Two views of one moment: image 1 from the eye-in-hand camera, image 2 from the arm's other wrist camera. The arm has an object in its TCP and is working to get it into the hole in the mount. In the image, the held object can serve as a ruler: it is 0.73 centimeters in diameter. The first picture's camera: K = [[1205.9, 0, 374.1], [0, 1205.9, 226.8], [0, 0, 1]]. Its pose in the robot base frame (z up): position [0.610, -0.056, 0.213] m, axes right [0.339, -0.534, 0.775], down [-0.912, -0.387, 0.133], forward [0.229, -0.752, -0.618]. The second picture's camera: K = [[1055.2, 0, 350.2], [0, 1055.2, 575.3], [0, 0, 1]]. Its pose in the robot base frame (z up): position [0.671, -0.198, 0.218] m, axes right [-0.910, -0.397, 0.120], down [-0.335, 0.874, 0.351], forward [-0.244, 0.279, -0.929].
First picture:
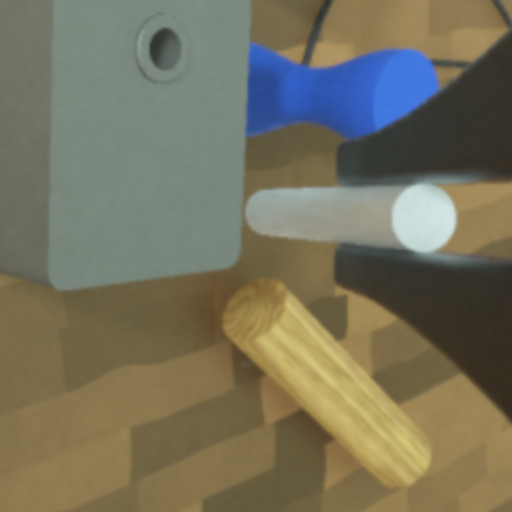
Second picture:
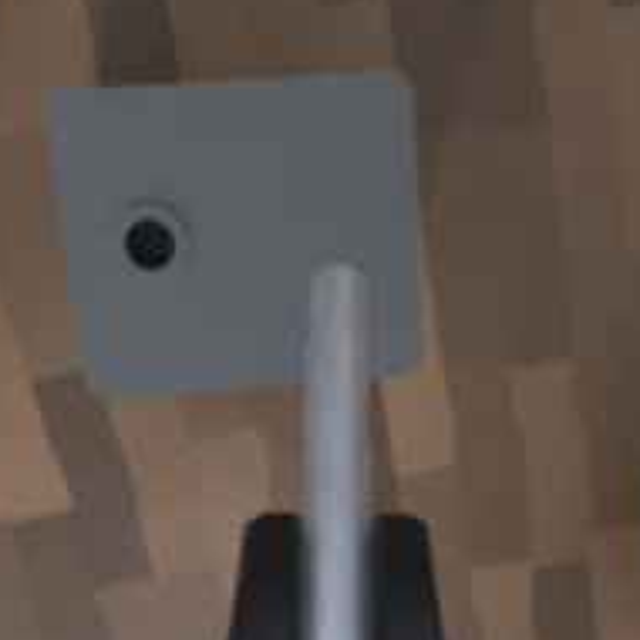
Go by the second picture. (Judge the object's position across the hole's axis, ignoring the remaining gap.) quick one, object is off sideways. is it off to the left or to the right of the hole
to the right
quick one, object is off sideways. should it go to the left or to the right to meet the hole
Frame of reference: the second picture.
to the left
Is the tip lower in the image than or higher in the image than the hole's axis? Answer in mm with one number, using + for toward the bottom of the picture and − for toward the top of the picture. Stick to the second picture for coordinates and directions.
+3.8
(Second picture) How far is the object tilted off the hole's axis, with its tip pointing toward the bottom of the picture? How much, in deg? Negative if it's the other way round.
-32
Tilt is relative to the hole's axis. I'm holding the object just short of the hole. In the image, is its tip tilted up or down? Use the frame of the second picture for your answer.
Up
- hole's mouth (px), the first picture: (165, 49)
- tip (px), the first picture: (267, 212)
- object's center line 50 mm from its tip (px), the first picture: (366, 215)
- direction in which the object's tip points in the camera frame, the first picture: [-0.33, -0.02, 0.94]
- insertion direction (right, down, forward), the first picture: [-0.77, -0.13, 0.62]
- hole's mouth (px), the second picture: (149, 244)
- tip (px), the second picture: (337, 289)
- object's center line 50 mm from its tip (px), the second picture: (336, 606)
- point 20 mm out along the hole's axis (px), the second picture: (141, 253)
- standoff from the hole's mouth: 32.1 mm
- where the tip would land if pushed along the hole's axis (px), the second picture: (315, 268)
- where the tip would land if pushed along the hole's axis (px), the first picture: (137, 189)
